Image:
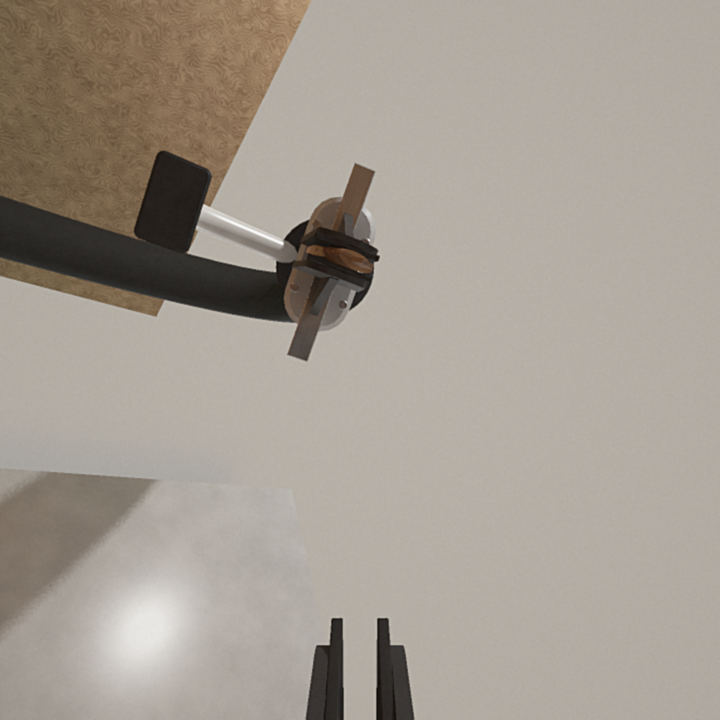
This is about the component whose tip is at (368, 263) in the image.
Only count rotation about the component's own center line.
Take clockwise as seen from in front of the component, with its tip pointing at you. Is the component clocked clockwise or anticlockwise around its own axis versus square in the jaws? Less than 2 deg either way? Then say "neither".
clockwise

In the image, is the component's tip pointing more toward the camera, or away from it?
toward
